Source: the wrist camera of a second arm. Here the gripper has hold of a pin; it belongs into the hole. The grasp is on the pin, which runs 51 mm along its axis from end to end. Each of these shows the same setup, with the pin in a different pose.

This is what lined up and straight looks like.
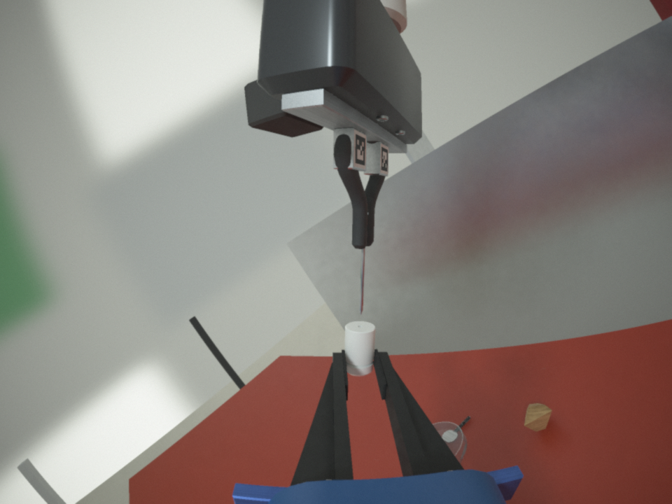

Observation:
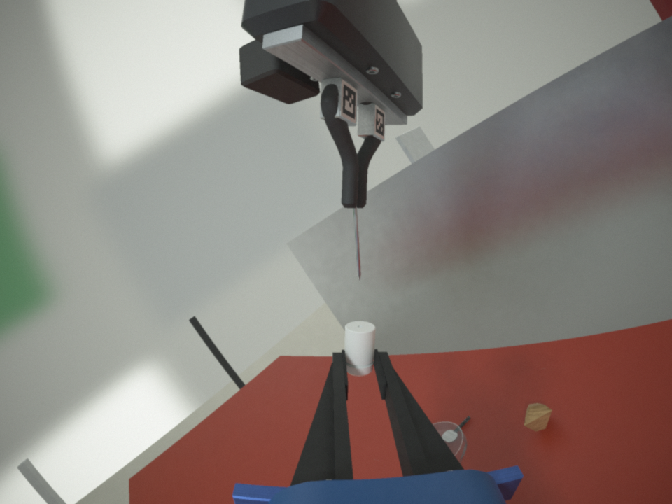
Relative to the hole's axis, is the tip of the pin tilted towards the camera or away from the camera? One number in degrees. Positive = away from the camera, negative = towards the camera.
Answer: +4
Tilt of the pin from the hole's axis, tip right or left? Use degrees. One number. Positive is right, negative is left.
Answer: +5
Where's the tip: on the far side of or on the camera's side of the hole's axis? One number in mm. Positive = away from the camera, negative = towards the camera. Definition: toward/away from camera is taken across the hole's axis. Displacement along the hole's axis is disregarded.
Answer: -4
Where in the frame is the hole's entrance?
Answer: (360, 326)
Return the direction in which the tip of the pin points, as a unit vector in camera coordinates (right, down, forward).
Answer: [0.07, 0.97, 0.23]

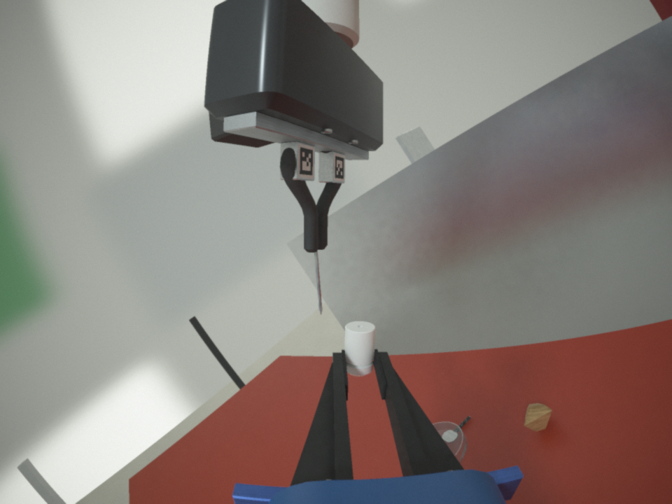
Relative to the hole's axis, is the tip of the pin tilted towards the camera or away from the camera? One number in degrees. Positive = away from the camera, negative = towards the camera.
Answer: -3
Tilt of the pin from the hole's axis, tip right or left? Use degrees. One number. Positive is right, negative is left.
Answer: +5
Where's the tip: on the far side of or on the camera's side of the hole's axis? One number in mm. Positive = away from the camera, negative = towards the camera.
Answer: +9
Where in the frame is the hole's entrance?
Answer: (360, 326)
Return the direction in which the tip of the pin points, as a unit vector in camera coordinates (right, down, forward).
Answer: [0.07, 0.99, 0.12]

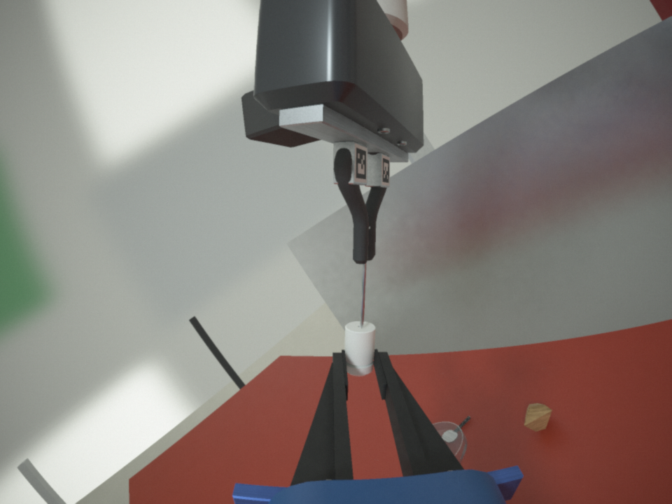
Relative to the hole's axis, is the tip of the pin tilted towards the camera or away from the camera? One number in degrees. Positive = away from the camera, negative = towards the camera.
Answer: +1
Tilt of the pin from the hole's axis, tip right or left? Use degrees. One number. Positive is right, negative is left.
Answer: 0
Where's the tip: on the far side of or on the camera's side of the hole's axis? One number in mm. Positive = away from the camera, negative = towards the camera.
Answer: -3
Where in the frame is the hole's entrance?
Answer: (360, 326)
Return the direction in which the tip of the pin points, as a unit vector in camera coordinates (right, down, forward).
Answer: [-0.02, 0.98, 0.19]

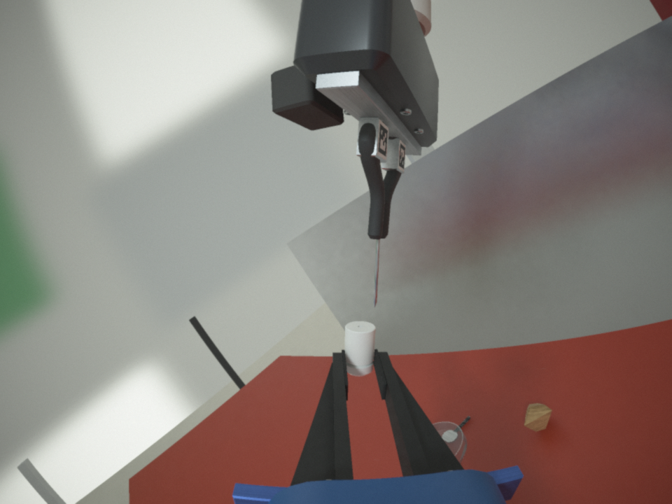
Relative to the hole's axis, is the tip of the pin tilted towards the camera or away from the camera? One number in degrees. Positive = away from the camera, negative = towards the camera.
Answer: -2
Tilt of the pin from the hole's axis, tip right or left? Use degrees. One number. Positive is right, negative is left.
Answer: -1
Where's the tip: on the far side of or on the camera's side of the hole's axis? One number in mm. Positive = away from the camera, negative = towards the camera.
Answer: +1
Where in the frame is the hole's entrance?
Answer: (360, 326)
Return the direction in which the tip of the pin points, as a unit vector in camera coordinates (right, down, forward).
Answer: [-0.03, 0.99, 0.14]

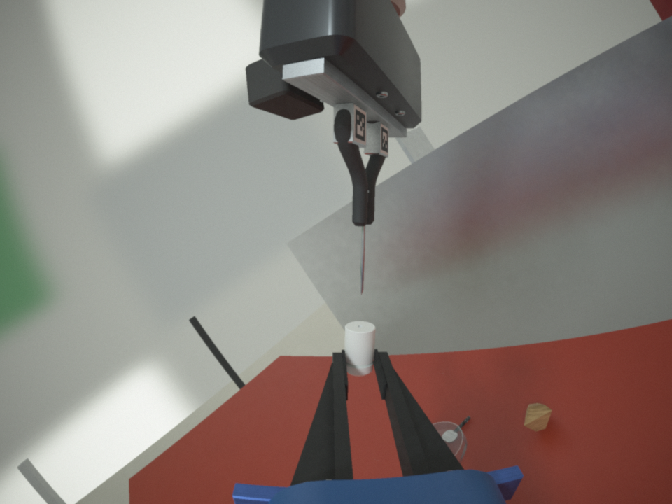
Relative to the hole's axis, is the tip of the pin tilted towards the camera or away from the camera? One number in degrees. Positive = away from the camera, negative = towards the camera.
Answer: 0
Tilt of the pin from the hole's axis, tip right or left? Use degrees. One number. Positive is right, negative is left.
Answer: 0
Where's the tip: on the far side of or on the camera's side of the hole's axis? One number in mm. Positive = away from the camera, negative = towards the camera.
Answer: 0
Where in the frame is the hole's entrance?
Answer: (360, 326)
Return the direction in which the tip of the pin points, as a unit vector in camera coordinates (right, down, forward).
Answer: [-0.02, 0.98, 0.18]

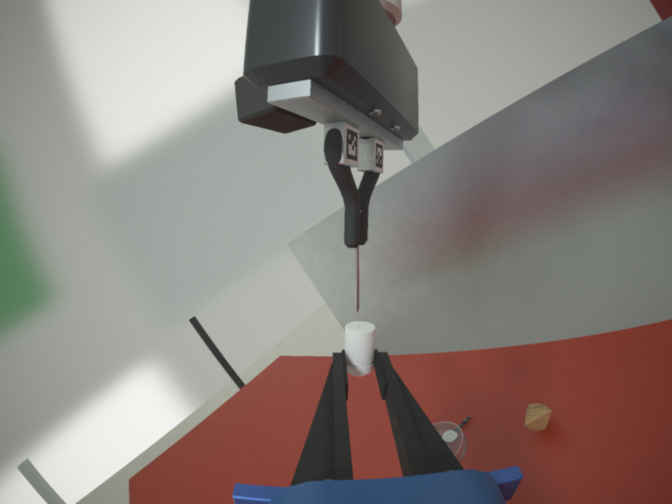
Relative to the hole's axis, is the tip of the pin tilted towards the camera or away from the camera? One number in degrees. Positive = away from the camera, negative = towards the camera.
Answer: +5
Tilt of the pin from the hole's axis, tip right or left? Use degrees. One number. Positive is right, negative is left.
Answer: +2
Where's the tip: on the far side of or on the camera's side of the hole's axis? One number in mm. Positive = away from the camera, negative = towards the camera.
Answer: -2
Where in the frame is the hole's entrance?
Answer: (360, 326)
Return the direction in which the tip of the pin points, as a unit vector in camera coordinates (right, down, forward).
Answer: [0.02, 0.97, 0.25]

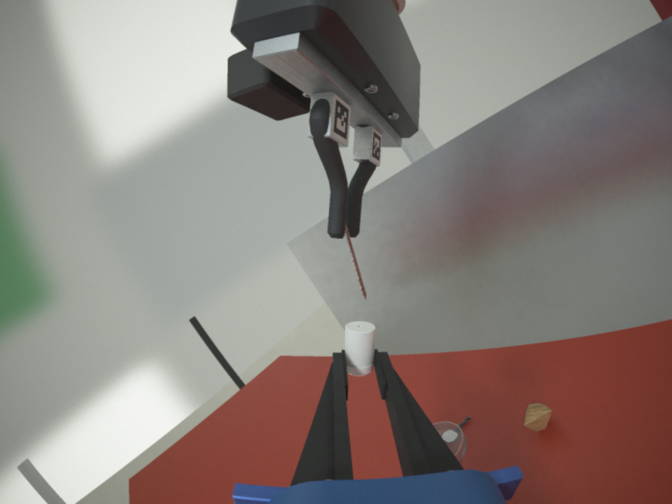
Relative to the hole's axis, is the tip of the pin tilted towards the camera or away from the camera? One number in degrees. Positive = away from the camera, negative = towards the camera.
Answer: +20
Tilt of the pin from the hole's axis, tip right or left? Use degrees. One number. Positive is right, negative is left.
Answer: +15
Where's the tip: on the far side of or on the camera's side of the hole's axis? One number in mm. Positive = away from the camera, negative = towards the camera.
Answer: -5
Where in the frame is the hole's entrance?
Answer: (360, 326)
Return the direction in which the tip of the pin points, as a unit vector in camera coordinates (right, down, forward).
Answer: [0.27, 0.85, 0.46]
